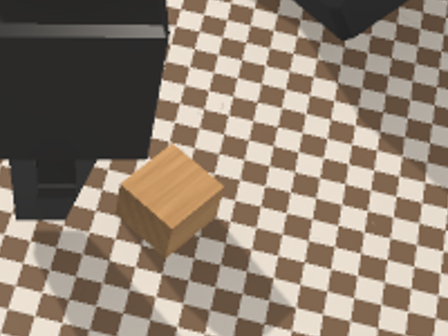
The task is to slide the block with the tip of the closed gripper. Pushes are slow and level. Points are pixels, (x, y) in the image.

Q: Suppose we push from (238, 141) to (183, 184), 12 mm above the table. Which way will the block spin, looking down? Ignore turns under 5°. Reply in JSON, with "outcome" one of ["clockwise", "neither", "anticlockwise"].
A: {"outcome": "neither"}
